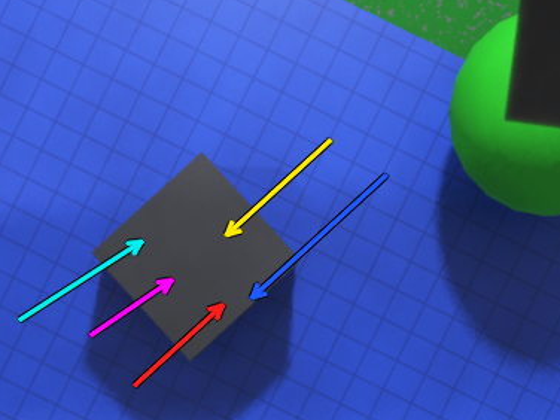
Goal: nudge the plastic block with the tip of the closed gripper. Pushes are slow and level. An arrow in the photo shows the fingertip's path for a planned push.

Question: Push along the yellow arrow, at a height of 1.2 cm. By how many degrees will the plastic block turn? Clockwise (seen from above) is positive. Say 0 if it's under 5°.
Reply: 0
